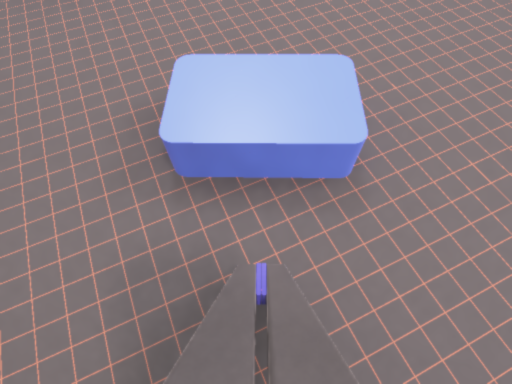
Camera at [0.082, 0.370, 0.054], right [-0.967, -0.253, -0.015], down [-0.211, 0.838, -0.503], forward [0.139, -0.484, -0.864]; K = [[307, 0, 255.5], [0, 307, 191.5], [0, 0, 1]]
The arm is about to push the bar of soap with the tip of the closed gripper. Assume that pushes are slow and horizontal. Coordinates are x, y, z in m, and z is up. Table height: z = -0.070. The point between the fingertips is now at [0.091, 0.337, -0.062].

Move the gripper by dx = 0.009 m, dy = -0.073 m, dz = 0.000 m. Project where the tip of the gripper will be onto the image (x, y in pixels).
[278, 125]

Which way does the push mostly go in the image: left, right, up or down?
up

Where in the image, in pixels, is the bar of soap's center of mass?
[262, 114]

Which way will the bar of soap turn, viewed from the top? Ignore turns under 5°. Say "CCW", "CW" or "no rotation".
CCW

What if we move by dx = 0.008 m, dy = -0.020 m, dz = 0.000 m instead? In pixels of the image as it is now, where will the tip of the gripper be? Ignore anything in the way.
[254, 218]

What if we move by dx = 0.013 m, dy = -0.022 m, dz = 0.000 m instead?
[243, 211]

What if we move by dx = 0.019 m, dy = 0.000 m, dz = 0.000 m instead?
[214, 256]
